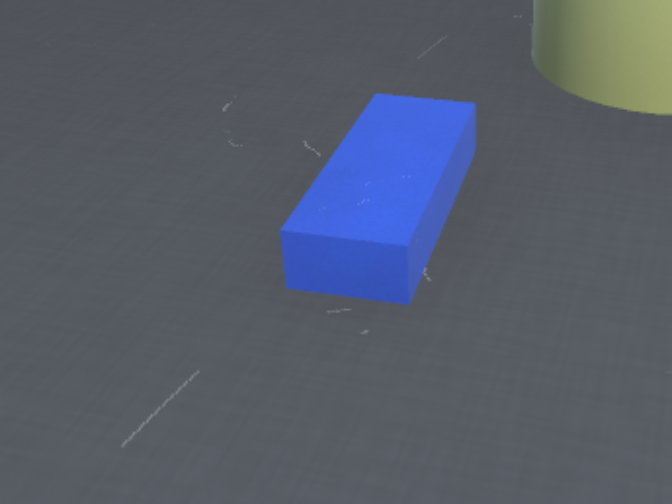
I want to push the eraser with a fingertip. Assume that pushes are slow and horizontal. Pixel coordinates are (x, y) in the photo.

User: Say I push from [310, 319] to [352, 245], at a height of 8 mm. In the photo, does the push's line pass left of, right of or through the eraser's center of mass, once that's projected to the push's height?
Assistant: Through it

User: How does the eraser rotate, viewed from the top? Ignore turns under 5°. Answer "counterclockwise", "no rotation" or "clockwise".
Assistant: no rotation
